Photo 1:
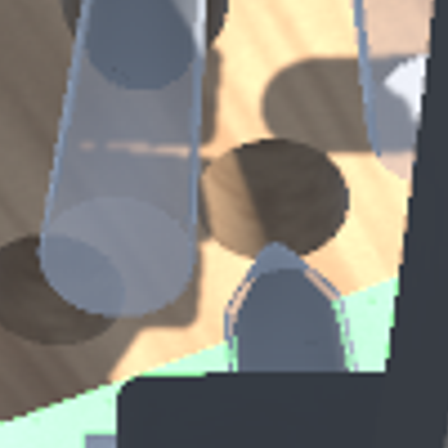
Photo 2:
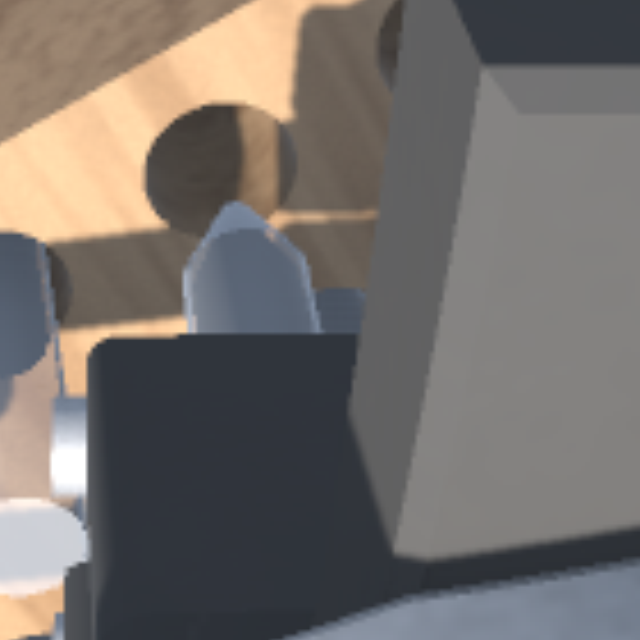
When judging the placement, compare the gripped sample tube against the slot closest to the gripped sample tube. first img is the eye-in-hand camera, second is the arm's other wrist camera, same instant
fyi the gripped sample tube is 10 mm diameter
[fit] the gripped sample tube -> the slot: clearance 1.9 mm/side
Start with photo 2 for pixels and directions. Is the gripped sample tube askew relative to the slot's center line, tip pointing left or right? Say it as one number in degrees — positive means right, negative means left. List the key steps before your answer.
Tip at x=235, y=214
10 mm back along its center line: x=247, y=288
If it were straight, that would be at x=258, y=280
The difference has a component of 13.0 px left
At about 12.77 px/mm, that's 13.0 / 12.77 = 1.0 mm
Its tail end leans asin(1.0 / 10) = 6° that way, so its tip points right
So: 6
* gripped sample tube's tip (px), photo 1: x=274, y=254
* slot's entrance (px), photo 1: x=272, y=202
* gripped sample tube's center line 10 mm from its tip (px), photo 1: x=286, y=327
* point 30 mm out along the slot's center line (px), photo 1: x=275, y=446
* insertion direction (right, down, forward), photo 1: [0.08, -0.59, 0.80]
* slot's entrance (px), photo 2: x=220, y=171
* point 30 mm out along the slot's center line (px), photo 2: x=291, y=379
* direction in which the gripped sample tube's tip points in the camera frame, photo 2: [0.00, -0.54, 0.84]
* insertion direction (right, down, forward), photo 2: [-0.08, -0.48, 0.87]
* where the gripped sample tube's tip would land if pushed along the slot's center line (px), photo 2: x=220, y=170
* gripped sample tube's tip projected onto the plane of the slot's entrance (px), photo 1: x=273, y=202
